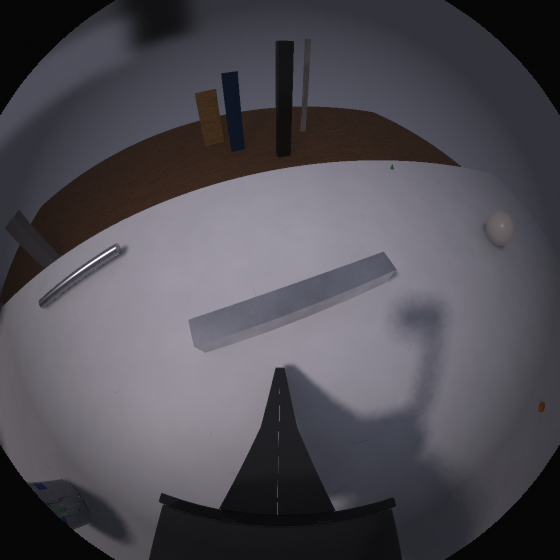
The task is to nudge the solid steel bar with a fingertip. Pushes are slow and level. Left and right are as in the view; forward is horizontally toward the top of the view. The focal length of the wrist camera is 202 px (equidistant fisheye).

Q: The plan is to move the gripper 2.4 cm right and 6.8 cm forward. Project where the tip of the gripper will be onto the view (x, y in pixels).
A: [307, 292]

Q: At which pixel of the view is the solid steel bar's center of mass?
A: [302, 300]

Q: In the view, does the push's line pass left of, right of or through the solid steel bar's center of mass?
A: Through it

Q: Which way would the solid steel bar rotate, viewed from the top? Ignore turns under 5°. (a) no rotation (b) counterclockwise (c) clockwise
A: a

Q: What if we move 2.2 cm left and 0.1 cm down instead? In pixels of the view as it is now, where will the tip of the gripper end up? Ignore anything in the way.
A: [250, 372]

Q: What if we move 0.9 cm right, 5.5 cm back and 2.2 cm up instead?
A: [294, 450]
